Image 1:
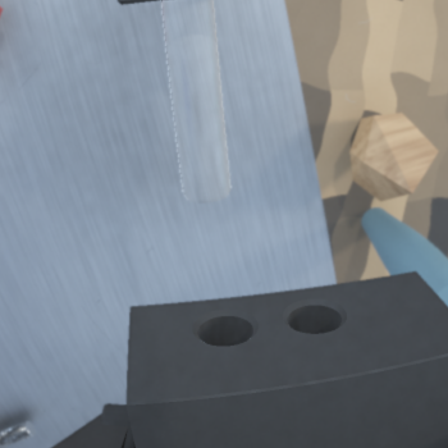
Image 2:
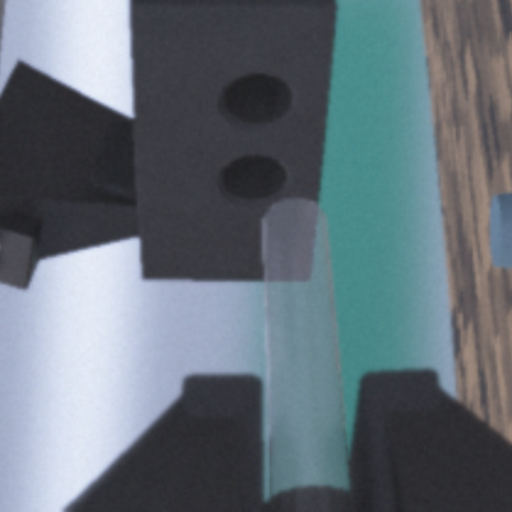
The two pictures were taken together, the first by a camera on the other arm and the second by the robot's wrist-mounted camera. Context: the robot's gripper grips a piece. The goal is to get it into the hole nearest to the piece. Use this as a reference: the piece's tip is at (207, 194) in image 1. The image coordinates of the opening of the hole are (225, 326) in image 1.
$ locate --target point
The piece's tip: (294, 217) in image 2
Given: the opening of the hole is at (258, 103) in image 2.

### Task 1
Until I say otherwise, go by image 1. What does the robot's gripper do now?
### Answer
Swing the piece's back end 3° right, pivoting on its leading end. Move the piece 1.5 mm right and 3.8 mm towards the camera. Then slide it straight in.
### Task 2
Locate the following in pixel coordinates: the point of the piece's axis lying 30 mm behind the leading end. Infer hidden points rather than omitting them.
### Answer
(188, 16)
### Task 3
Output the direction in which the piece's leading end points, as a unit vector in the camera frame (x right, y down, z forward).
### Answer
[0.08, 0.96, 0.25]
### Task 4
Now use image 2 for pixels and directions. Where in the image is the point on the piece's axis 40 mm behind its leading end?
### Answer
(309, 476)
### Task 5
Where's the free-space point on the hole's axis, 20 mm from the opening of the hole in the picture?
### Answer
(262, 199)
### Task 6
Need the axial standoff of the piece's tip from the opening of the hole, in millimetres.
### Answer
24.6 mm
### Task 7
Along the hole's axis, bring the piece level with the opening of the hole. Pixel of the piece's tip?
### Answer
(285, 97)
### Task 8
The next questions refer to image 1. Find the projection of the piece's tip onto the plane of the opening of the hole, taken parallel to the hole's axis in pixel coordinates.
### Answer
(216, 316)
